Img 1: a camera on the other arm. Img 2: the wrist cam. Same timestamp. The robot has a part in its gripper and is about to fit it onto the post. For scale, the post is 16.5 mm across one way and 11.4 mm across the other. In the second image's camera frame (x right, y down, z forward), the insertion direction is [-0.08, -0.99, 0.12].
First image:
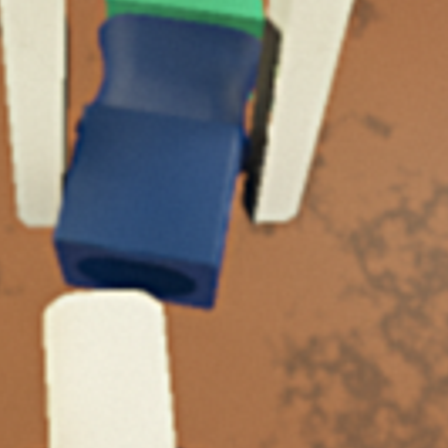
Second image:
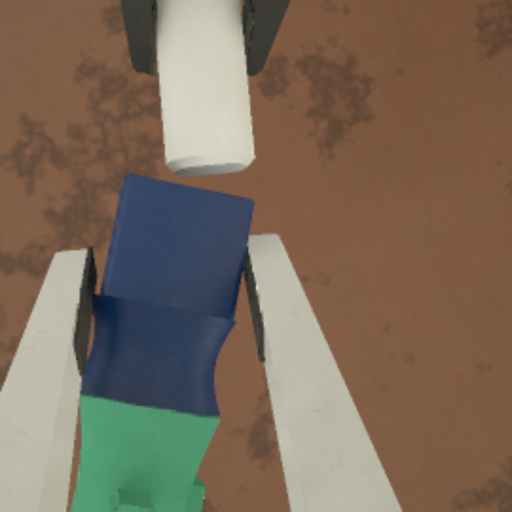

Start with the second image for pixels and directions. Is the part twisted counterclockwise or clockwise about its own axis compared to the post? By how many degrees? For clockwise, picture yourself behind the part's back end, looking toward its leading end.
clockwise, 9°
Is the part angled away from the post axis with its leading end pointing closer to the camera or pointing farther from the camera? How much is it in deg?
farther, 1°
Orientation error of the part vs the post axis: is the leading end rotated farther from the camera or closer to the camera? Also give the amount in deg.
farther, 1°
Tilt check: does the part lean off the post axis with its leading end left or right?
right
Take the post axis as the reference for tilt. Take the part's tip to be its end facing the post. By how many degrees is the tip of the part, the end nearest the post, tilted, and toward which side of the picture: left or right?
15° to the right
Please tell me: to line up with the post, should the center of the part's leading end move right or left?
right
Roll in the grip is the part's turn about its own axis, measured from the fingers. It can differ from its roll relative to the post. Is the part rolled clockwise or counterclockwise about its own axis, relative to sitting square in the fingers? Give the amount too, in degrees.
clockwise, 9°
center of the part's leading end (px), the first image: [136, 277]
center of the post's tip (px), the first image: [103, 302]
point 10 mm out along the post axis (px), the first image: [98, 236]
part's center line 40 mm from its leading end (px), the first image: [184, 43]
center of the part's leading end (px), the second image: [184, 194]
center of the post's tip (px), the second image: [211, 169]
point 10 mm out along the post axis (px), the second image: [215, 222]
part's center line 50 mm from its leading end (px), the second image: [133, 464]
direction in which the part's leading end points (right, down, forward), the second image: [0.19, -0.98, 0.12]
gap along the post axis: 4 mm
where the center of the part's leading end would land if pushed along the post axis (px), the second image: [182, 173]
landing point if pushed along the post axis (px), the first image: [138, 304]
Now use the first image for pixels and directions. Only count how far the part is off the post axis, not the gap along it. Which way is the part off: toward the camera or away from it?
Away from the camera, 2 mm.
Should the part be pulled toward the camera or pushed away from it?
pulled
